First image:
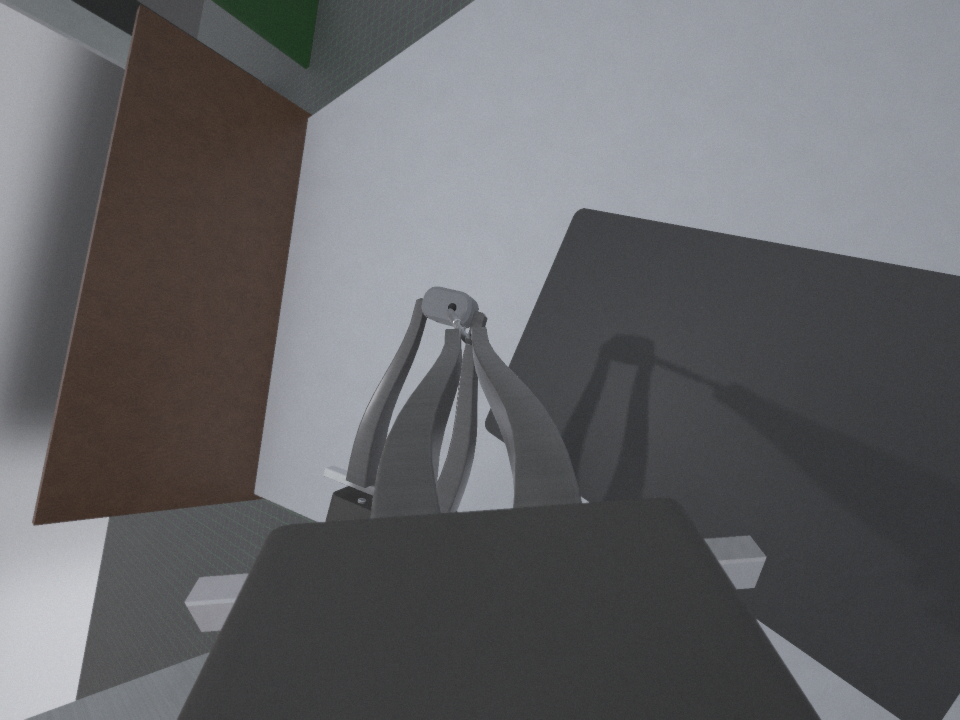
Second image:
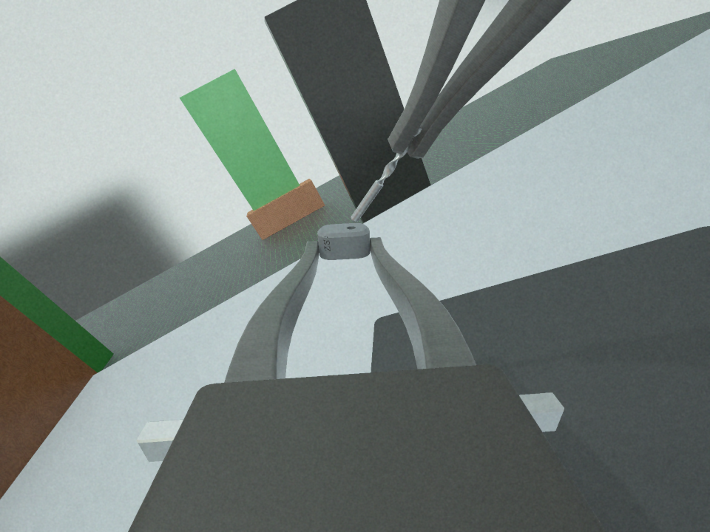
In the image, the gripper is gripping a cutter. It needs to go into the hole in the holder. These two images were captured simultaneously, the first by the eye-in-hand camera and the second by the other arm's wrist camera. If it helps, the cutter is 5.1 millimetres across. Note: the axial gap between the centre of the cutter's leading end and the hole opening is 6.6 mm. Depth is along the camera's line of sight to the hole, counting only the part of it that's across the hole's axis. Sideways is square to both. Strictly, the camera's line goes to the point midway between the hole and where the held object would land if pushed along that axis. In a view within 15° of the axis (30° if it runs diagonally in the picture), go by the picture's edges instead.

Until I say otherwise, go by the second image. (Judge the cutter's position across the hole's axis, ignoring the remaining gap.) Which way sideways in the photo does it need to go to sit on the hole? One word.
left

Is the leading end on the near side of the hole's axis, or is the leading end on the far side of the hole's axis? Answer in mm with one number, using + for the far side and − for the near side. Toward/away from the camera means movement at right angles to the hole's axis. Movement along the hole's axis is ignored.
-3.9

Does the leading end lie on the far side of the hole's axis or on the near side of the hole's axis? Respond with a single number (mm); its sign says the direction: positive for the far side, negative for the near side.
-3.9

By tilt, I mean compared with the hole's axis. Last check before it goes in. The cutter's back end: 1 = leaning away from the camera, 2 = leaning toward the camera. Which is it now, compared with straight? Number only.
2

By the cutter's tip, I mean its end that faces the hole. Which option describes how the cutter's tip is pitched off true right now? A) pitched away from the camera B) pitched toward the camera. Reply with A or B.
A
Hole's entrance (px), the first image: [452, 307]
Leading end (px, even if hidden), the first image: [449, 312]
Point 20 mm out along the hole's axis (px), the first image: [440, 300]
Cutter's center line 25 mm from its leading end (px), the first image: [456, 322]
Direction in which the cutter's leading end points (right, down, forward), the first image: [-0.21, -0.31, 0.93]
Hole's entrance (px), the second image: [351, 227]
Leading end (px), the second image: [354, 219]
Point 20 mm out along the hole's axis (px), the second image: [349, 195]
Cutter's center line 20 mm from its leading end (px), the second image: [372, 193]
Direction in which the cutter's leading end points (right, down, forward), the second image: [-0.51, 0.65, 0.56]
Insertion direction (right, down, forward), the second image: [0.04, 0.90, 0.44]
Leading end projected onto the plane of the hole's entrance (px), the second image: [354, 229]
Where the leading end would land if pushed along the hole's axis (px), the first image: [453, 314]

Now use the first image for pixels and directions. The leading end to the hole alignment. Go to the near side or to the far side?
Far side

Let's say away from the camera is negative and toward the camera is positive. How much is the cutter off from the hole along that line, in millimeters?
+2.9 mm

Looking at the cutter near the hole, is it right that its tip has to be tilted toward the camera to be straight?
Yes

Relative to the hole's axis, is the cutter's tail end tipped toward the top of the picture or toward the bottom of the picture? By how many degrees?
Down, 6 deg

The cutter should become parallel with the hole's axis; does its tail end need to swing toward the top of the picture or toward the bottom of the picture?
Up
